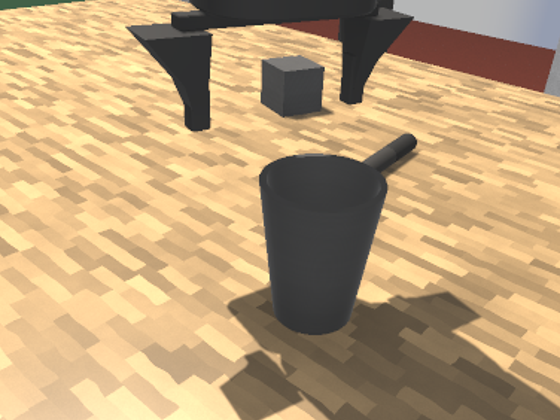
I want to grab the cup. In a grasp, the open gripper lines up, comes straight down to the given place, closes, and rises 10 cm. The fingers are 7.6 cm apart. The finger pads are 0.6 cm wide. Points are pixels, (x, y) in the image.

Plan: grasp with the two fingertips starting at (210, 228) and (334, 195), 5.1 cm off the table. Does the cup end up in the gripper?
No.
